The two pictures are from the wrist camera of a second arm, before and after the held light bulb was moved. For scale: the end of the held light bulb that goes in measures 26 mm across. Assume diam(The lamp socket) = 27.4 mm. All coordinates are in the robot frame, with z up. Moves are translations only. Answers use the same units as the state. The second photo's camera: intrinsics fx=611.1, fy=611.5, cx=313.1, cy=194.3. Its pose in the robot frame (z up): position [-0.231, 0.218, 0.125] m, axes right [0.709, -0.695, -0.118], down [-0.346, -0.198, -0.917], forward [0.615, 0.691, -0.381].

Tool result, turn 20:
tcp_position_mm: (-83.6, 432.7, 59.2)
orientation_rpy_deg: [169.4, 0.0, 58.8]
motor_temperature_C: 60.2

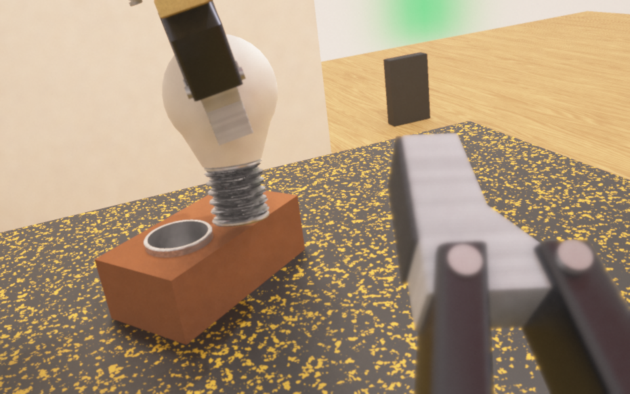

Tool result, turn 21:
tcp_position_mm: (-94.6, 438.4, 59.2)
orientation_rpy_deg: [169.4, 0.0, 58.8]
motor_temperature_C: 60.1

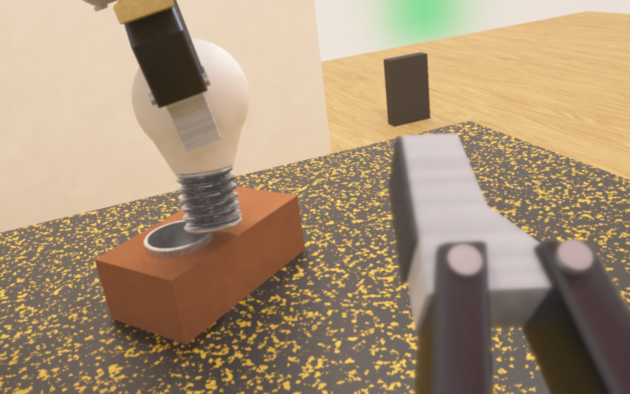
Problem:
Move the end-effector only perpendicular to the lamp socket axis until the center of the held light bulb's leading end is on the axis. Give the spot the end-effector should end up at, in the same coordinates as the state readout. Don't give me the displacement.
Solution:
(-104.2, 454.3, 59.2)
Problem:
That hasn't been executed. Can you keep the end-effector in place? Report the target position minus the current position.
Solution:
(0.0, 0.0, 0.0)
